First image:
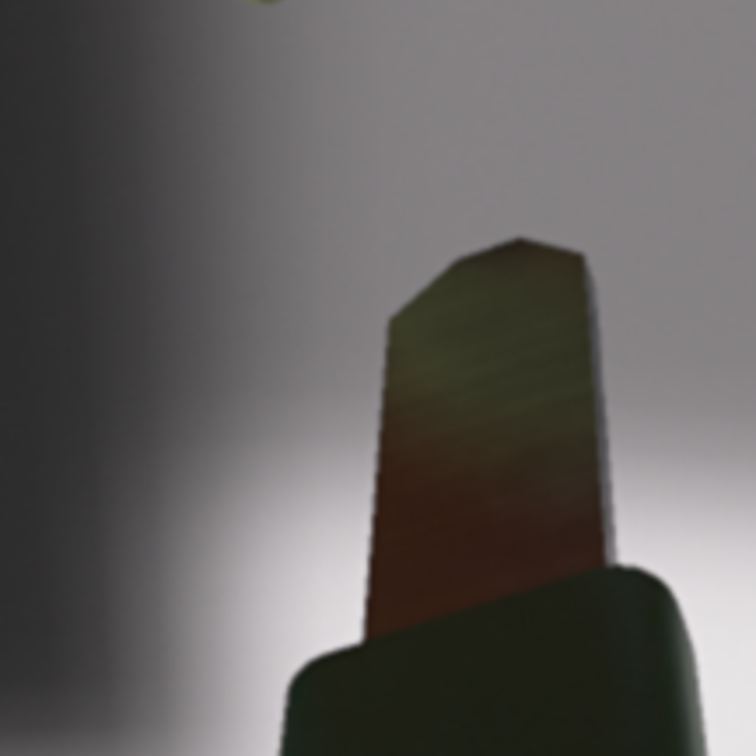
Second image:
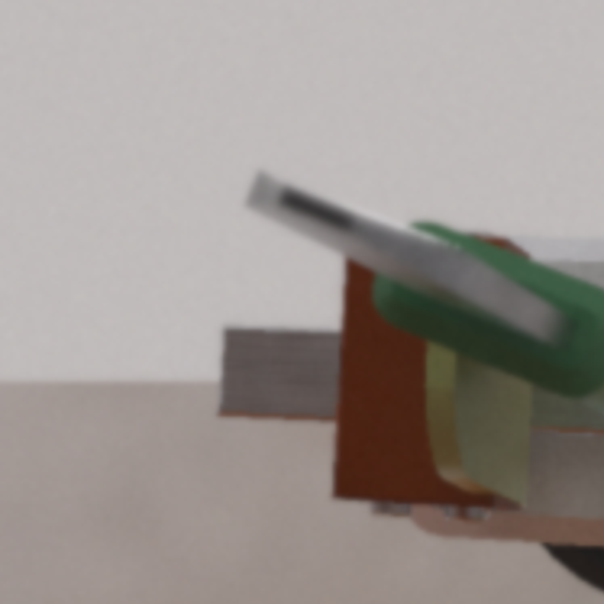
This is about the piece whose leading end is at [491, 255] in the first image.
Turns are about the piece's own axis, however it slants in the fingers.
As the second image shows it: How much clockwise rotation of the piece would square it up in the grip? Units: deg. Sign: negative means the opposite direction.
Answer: -20
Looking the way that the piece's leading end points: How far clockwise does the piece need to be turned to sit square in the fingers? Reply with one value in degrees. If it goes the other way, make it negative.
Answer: +20
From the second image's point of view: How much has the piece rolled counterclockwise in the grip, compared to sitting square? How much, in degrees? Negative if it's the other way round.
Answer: -20
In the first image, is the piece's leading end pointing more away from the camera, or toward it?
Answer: Away
